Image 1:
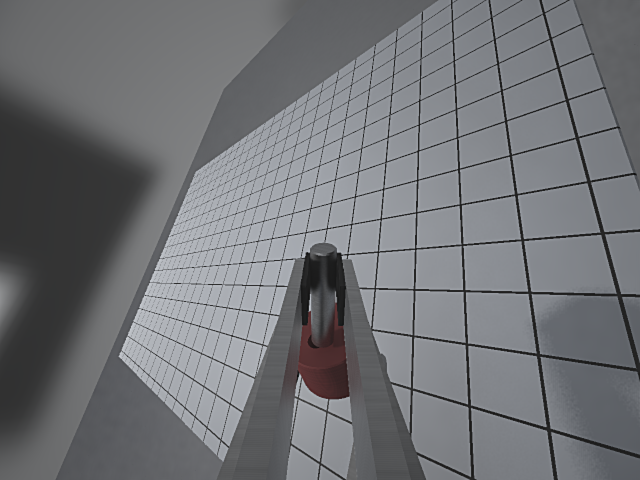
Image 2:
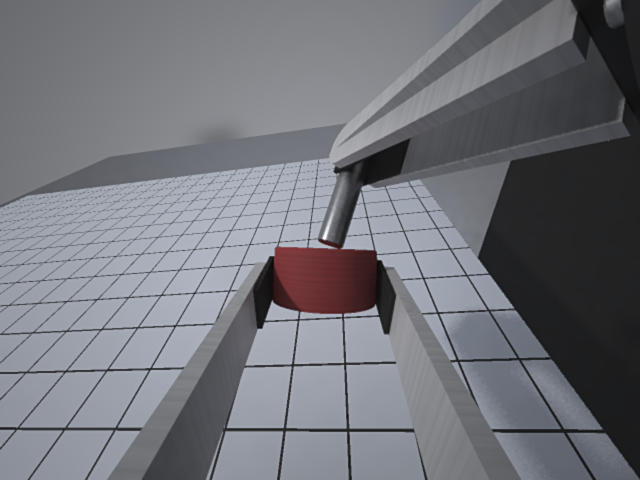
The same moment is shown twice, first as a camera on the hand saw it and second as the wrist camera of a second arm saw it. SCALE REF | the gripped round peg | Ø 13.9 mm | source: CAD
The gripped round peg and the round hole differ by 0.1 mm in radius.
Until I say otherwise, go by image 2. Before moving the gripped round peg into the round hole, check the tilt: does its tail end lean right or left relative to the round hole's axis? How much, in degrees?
Right, 16°

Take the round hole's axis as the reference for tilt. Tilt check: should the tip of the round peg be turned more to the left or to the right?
right

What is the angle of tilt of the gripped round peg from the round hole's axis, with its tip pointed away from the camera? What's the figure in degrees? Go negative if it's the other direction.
-7

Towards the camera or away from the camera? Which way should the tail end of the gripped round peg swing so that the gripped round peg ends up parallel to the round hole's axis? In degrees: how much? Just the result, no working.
Towards, 7°

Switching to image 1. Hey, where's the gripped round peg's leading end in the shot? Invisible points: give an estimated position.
(322, 339)

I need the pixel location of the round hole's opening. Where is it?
(318, 339)

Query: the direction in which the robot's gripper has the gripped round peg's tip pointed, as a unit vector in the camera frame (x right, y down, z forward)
[0.00, 0.91, 0.42]

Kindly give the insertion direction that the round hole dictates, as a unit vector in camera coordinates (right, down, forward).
[0.30, 0.88, 0.38]

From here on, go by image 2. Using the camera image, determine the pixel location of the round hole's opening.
(320, 248)

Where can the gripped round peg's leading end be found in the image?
(329, 244)

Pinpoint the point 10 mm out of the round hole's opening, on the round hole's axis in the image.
(321, 228)

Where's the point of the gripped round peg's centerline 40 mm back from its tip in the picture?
(352, 173)

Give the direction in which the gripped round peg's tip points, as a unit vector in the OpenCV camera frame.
[-0.31, 0.94, -0.15]

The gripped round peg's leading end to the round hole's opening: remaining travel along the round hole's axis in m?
0.0020 m

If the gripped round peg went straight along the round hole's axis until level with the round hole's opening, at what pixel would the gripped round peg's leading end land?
(329, 248)

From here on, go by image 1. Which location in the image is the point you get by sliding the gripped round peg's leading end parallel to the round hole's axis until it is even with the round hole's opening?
(323, 341)
